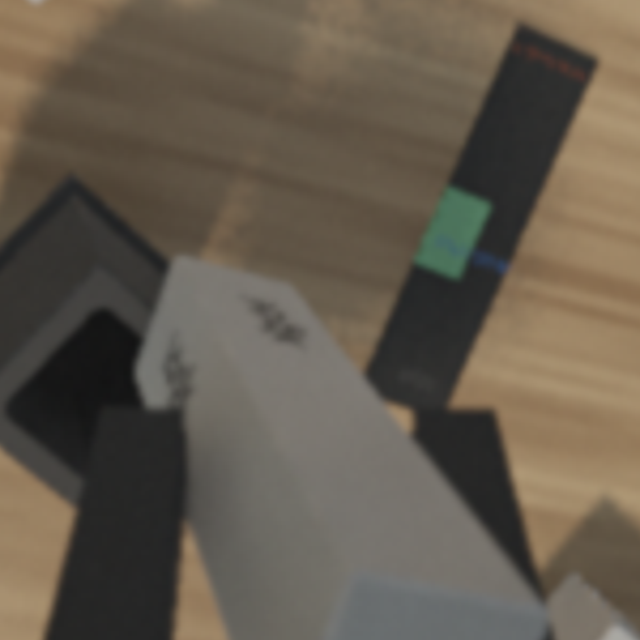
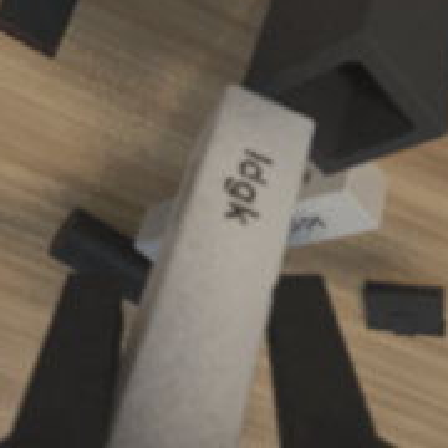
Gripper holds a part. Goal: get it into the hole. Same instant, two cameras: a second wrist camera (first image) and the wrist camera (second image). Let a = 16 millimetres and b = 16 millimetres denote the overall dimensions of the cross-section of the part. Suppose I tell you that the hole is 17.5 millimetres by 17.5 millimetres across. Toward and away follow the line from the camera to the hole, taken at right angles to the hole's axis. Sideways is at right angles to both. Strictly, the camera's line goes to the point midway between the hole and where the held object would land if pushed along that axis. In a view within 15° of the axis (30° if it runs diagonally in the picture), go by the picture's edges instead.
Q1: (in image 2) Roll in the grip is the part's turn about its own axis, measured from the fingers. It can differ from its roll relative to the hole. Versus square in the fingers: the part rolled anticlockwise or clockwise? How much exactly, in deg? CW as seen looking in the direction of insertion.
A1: Clockwise, 20 degrees
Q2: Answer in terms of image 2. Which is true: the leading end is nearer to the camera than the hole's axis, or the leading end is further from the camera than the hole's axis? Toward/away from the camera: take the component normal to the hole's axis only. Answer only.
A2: Further
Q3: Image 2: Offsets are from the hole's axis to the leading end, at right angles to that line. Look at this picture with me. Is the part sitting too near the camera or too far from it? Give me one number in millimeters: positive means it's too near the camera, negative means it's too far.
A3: -8.4 mm
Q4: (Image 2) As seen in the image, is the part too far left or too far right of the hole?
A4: Too far left
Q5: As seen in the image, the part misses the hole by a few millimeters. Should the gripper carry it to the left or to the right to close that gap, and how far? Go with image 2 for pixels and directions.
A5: To the right, 13.3 mm
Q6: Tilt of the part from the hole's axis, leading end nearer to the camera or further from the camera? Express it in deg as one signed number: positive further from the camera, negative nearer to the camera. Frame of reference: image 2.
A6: 1
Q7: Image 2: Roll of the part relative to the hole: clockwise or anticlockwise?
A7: Anticlockwise
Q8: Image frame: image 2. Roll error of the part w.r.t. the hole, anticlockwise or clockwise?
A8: Anticlockwise
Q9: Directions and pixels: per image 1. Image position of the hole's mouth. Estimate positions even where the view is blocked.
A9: (102, 400)
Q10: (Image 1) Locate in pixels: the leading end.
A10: (215, 329)
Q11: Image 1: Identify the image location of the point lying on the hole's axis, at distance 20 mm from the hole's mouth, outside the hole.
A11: (125, 474)
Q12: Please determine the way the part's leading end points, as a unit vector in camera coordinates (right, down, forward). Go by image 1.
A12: [-0.25, -0.13, 0.96]
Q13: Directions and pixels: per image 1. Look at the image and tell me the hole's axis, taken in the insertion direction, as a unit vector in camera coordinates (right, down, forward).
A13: [-0.27, -0.12, 0.96]
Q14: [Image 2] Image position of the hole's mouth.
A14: (342, 114)
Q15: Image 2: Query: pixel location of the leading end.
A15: (255, 128)
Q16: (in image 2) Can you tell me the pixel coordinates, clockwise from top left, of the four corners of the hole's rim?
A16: (267, 98), (357, 56), (419, 130), (329, 162)
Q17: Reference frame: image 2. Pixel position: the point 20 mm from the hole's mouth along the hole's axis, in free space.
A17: (319, 211)
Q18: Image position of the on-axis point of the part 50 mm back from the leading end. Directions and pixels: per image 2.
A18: (176, 393)
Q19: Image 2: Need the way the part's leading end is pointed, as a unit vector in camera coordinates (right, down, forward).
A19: [0.26, -0.81, 0.52]
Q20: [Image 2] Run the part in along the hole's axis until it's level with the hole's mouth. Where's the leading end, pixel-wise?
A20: (255, 127)
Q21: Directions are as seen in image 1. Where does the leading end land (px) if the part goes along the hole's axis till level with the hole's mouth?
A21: (214, 329)
